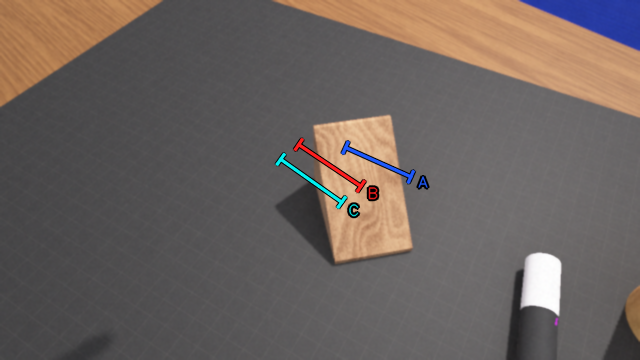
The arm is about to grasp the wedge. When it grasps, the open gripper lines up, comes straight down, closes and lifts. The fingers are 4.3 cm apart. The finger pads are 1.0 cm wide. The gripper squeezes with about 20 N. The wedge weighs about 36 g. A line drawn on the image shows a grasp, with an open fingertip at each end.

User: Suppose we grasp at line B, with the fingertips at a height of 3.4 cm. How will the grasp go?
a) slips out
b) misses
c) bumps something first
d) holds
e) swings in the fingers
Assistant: a
